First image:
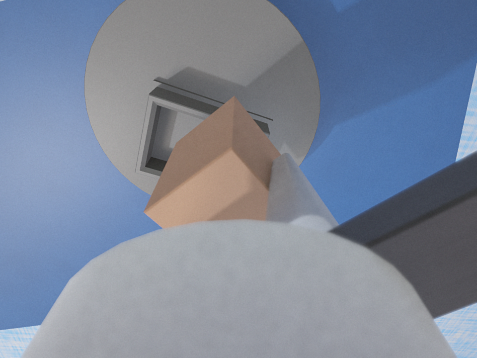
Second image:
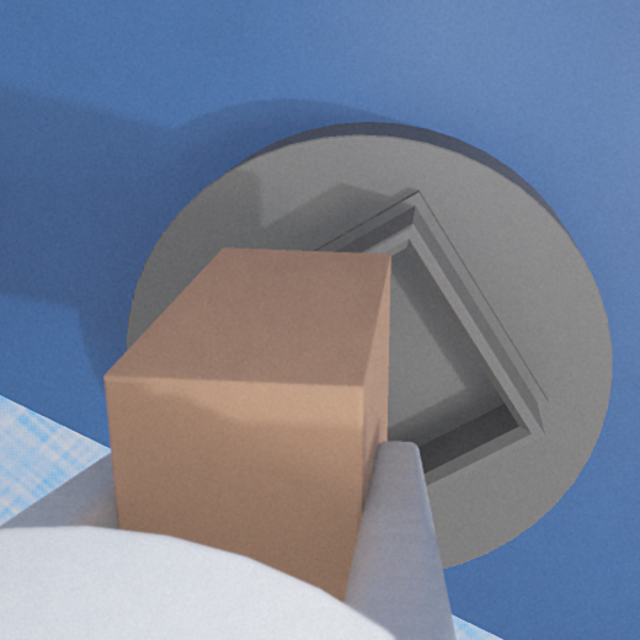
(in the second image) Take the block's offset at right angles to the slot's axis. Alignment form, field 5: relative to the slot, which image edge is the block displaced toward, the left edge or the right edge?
Left edge
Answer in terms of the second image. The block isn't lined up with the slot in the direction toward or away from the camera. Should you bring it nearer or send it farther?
Farther
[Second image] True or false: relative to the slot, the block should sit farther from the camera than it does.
True
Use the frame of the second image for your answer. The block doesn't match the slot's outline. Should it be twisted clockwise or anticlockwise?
anticlockwise
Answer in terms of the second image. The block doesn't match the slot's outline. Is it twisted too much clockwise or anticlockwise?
clockwise
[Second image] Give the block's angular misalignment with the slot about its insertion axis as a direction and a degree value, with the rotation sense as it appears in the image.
clockwise 33 deg
